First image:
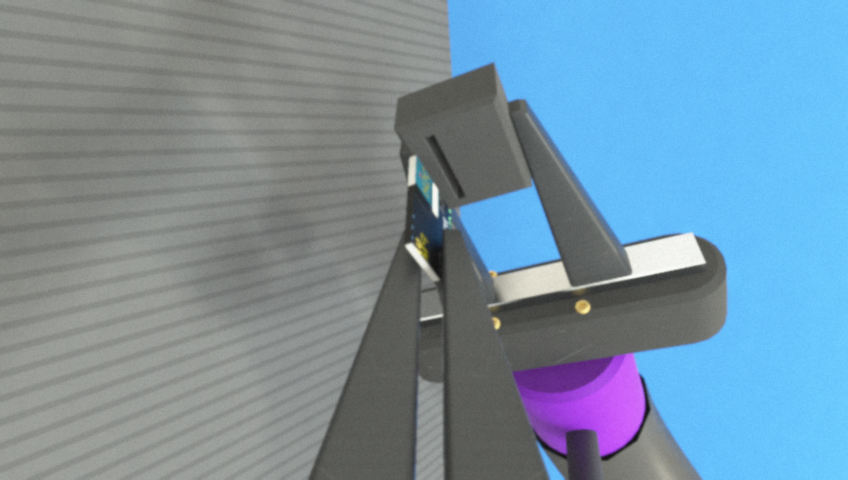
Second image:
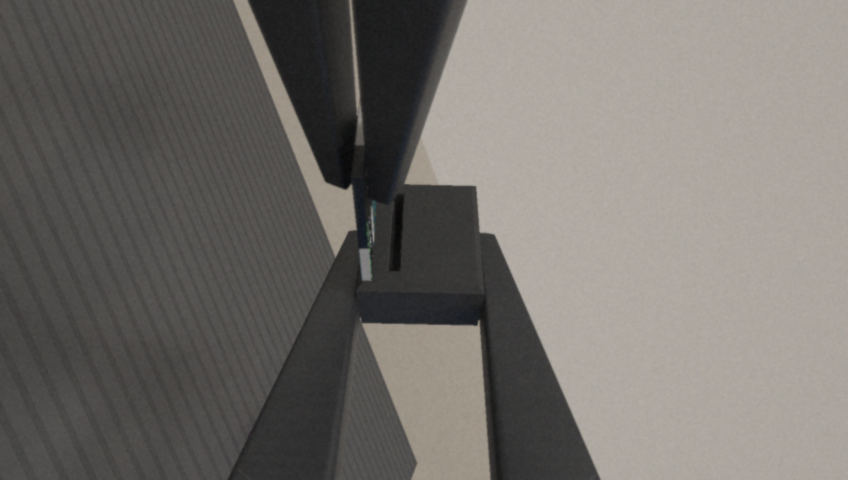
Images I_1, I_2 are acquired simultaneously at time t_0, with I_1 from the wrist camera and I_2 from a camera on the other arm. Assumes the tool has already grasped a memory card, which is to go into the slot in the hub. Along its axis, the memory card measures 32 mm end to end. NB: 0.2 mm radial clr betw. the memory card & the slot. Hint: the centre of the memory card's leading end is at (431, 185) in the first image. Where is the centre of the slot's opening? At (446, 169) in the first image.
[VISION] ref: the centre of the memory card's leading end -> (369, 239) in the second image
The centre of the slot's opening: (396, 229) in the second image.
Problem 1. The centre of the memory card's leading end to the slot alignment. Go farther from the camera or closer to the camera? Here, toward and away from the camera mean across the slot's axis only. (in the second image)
Farther
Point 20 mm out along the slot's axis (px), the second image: (394, 168)
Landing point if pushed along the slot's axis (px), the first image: (431, 184)
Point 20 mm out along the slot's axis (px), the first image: (445, 220)

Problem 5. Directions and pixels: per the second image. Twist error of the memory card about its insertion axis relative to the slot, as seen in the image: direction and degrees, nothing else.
counterclockwise 2°

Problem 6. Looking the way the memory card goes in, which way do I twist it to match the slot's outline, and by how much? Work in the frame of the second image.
Clockwise, 2°
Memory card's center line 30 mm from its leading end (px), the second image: (362, 140)
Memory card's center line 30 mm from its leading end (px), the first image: (430, 266)
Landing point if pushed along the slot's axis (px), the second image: (369, 240)

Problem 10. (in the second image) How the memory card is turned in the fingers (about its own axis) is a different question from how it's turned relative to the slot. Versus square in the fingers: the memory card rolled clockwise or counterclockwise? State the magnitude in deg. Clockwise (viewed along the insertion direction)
Counterclockwise, 26°

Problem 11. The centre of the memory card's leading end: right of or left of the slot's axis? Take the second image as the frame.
Left

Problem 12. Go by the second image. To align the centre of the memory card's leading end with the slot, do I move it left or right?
Right
